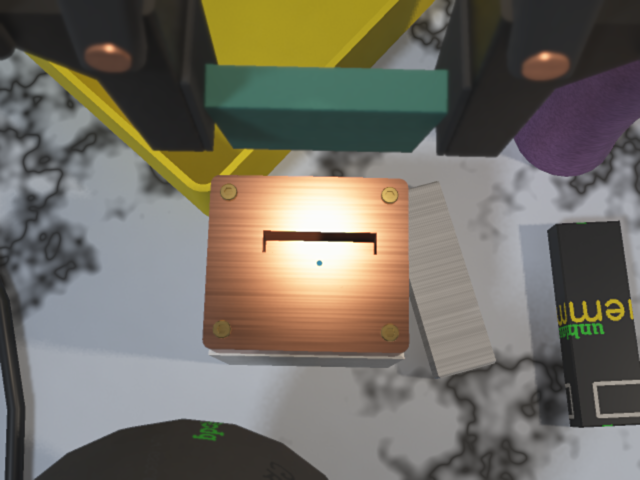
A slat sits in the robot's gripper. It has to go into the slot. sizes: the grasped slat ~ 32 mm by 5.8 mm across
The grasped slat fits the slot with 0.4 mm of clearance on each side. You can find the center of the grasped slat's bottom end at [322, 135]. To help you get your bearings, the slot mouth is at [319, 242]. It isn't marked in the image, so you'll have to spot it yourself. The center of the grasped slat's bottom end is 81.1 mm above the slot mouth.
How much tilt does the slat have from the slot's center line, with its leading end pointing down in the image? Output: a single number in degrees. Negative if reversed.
-11

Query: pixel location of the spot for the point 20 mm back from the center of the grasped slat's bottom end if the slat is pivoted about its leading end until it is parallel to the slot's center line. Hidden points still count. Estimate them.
[323, 88]

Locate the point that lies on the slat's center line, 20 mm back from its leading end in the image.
[324, 112]

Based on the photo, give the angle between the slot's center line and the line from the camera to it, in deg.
13

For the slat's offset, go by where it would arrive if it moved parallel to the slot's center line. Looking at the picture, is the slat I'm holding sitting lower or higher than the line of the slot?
higher

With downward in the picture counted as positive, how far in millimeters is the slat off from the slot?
-1.7 mm

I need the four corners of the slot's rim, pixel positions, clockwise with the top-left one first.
[263, 230], [377, 232], [377, 254], [262, 252]

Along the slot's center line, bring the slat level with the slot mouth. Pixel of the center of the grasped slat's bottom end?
[320, 236]

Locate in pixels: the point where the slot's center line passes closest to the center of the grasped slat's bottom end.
[321, 144]

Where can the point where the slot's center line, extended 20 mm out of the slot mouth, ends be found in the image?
[320, 225]

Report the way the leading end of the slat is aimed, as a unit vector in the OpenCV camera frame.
[-0.01, 0.03, 1.00]
